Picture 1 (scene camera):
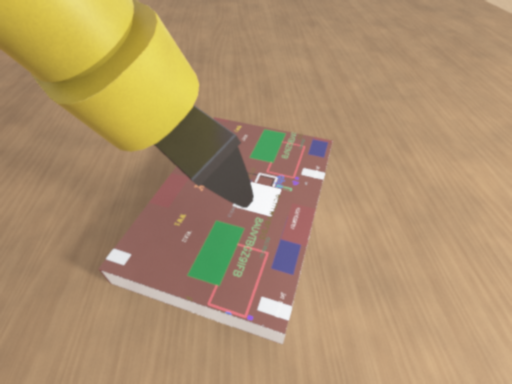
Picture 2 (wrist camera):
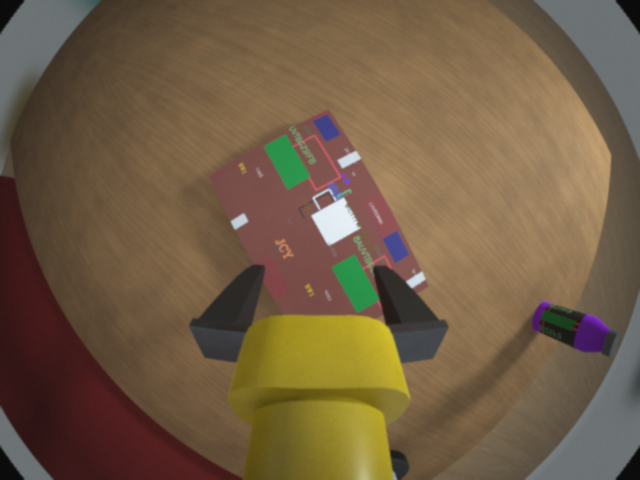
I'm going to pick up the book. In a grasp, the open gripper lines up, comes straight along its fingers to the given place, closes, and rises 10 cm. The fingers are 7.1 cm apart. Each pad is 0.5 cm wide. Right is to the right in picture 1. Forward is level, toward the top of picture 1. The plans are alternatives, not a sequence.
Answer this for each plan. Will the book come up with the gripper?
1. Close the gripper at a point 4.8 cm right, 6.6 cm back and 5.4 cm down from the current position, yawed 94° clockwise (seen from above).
No.
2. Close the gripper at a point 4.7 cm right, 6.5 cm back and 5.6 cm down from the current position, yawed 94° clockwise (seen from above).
No.
